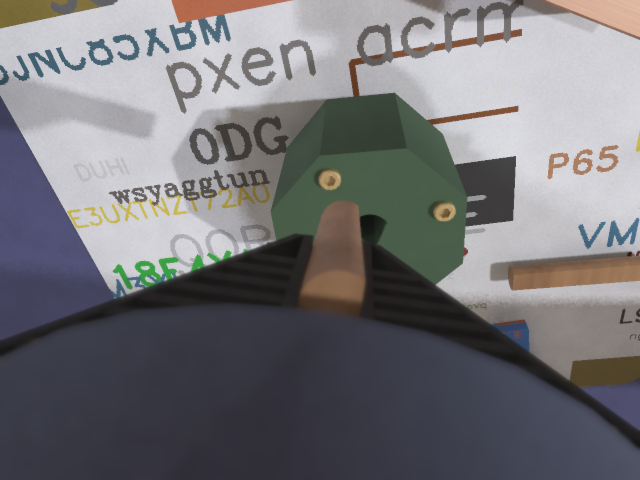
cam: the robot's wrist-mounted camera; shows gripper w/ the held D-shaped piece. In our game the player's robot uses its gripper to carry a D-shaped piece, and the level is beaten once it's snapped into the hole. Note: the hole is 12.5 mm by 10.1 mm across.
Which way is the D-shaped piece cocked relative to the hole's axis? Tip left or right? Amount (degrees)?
1° left
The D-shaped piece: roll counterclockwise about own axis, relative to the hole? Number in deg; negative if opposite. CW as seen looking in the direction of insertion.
10
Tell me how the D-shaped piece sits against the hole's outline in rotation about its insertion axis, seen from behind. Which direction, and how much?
Counterclockwise, 10 degrees
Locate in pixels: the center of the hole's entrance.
[369, 231]
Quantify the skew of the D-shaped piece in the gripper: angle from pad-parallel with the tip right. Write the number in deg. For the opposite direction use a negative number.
-1
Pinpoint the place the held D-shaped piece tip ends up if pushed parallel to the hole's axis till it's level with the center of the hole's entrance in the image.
[344, 166]
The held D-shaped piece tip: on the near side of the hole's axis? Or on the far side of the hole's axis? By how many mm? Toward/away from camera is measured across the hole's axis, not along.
23.4 mm to the near side
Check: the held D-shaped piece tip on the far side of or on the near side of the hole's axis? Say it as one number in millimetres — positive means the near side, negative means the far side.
23.4
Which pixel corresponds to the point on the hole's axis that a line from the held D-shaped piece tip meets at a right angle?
[372, 294]
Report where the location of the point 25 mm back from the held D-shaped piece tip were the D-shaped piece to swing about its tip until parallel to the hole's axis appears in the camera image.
[341, 289]
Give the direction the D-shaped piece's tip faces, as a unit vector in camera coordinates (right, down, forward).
[0.06, -0.25, 0.96]
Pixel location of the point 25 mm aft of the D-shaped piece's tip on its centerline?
[341, 250]
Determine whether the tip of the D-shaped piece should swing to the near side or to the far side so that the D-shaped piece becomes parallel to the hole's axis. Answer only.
near side
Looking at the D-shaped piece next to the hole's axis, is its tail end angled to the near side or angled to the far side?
near side
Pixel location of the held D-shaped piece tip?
[342, 222]
